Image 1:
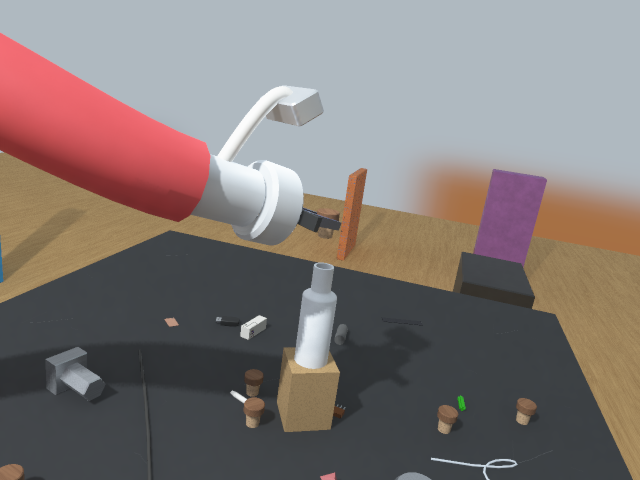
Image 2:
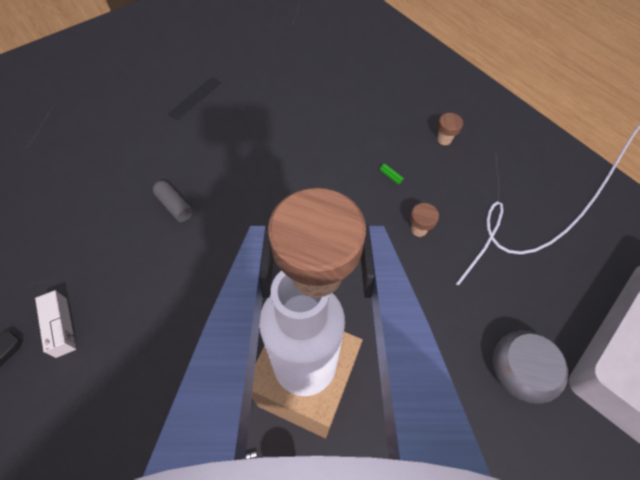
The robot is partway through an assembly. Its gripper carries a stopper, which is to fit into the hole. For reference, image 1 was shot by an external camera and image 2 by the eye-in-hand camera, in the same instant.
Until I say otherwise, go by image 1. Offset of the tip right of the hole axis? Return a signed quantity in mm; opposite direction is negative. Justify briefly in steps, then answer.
Tip at (325, 236), hole at (324, 266)
Gap along the axis ≈ 40.4 mm
Pushed straight in, it lands at (320, 269)
Its miss has a component of 3.1 px left
Scale that way ≈ 0.85 px/mm
Offset = 3.1 / 0.85 = 3.6 mm
=> -3.6
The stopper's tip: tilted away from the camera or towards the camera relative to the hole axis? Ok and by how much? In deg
Towards, 1 degree
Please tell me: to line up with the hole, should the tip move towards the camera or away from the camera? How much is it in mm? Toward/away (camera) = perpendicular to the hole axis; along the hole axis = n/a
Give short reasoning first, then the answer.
Image 1: tip at (325, 236), hole at (324, 266)
Image 2: tip at (317, 273), hole at (300, 290)
Let g be the gap along the axis, d the offset away from image 1's camera, and s the offset to the right in image 1
s ≈ -3.7 mm
In image 1 it looks 33.8 mm out along the axis: 0.94 g + 0.34 d = 33.8
In image 2 it looks 5.8 mm across the axis (right is positive): -0.71 d + 0.71 s = 5.8
Solving: g = 40.3 mm, d = -11.9 mm
=> Away, 11.9 mm
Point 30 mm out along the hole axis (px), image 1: (327, 242)
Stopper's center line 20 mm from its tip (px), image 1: (327, 219)
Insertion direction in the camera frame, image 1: [-0.13, 0.95, 0.30]
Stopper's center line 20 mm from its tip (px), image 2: (317, 243)
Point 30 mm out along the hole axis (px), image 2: (298, 258)
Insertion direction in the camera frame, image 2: [-0.01, 0.50, 0.86]
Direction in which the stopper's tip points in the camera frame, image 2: [0.00, 0.51, 0.86]
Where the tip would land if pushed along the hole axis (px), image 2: (316, 314)
